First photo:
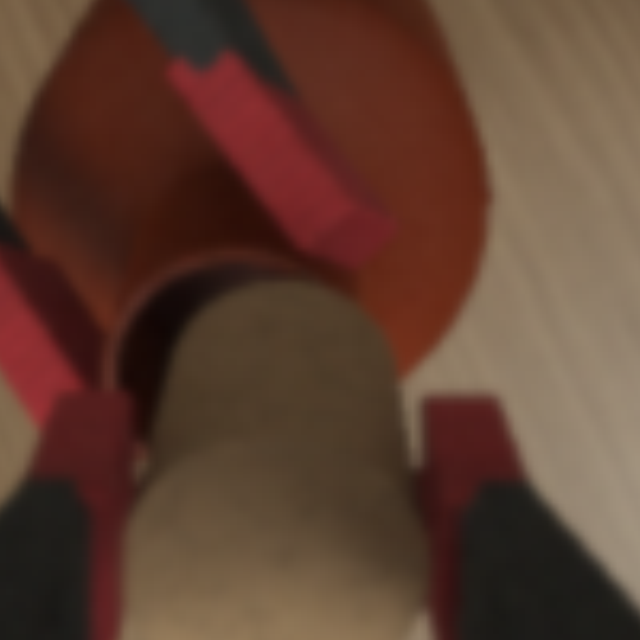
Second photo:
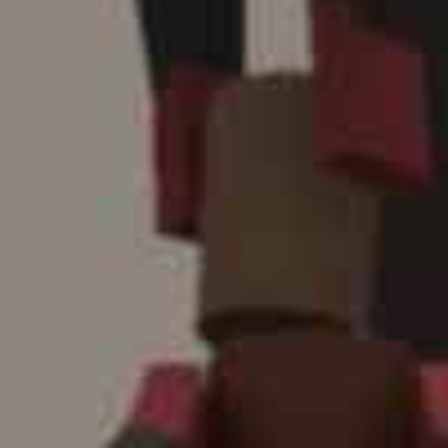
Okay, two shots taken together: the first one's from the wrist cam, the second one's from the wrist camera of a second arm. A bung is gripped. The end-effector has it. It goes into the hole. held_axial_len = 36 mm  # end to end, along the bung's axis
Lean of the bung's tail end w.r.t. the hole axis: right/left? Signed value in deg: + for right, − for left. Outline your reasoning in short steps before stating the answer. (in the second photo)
Leading end at (279, 338)
30 mm back along its center line: (295, 152)
If it were straight, that would be at (280, 146)
The difference has a component of 14.1 px right
At about 6.66 px/mm, that's 14.1 / 6.66 = 2.1 mm
Its tail end leans asin(2.1 / 30) = 4° that way, so its leading end points left
So: 4
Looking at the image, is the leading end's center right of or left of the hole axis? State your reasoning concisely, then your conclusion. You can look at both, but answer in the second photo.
Leading end at (279, 338), hole at (310, 360)
Gap along the axis ≈ 4.2 mm
Pushed straight in, it lands at (278, 366)
Its miss has a component of 31.4 px left
Scale that way ≈ 7.17 px/mm
Offset = 31.4 / 7.17 = 4.4 mm
So: Left
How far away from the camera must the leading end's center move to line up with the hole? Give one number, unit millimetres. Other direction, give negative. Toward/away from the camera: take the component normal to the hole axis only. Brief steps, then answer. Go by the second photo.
The second photo: leading end at (279, 338), hole at (310, 360)
The first photo: leading end at (284, 385), hole at (235, 377)
Let g be the gap along the axis, d the offset away from the second photo's camera, and s the offset to the right in the second photo
s ≈ -4.4 mm
In the second photo it looks 3.1 mm out along the axis: 0.96 g - 0.28 d = 3.1
In the first photo it looks 5.2 mm across the axis (right is positive): 0.76 d - 0.65 s = 5.2
Solving: g = 4.1 mm, d = 3.1 mm
So: -3.1
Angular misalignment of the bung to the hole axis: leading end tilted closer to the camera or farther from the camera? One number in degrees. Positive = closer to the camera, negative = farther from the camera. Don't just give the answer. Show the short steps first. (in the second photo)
Leading end at (279, 338)
30 mm back along its center line: (295, 152)
If it were straight, that would be at (280, 146)
The difference has a component of 4.8 px farther from the camera
At about 2.89 px/mm, that's 4.8 / 2.89 = 1.7 mm
Its tail end leans asin(1.7 / 30) = 3° that way, so its leading end points closer to the camera
So: 3
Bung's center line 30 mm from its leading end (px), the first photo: (277, 536)
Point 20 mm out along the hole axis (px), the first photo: (228, 453)
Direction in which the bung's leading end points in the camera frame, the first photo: [0.00, -0.39, 0.92]
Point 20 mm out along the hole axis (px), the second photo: (310, 226)
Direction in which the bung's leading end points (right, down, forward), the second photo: [-0.07, 0.91, -0.40]
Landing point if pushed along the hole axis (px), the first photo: (284, 370)
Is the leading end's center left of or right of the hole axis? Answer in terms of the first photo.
Right
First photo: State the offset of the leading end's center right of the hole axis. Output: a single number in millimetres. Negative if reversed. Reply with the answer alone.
5.3
